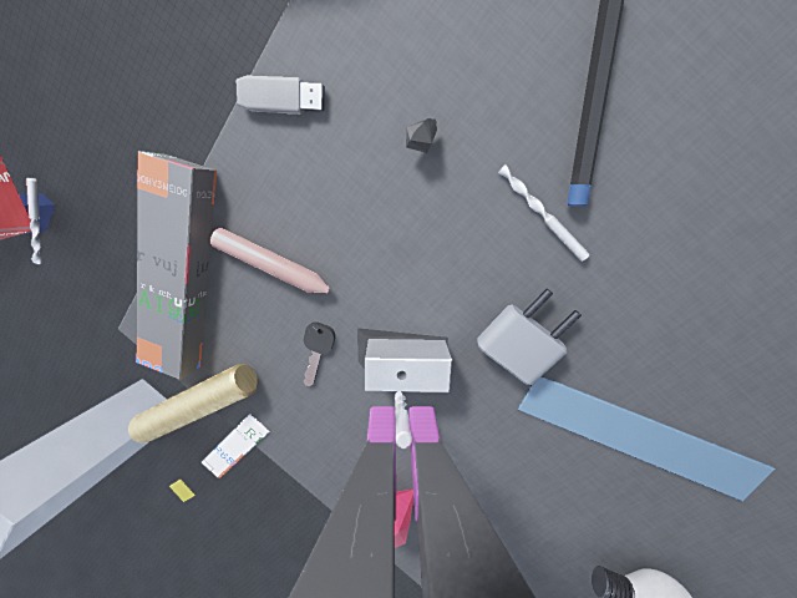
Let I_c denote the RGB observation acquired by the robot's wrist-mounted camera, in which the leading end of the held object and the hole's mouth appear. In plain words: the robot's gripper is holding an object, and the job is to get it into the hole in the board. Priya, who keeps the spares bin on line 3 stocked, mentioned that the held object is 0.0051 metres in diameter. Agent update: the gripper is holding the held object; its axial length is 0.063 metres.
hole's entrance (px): (401, 375)
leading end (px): (400, 395)
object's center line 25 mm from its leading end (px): (401, 408)
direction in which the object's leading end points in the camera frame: [0.00, 0.08, 1.00]
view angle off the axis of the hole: 31 degrees
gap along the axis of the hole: 16.2 mm
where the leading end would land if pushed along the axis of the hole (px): (399, 378)
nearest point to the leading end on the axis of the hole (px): (402, 392)
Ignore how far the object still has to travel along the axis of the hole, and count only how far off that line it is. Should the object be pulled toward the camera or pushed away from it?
pulled
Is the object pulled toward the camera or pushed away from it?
pushed
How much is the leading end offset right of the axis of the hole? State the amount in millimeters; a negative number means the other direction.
-1.4
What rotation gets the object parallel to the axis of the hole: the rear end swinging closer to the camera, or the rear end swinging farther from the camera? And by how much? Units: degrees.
22 degrees farther
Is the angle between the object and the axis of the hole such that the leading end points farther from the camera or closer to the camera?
farther
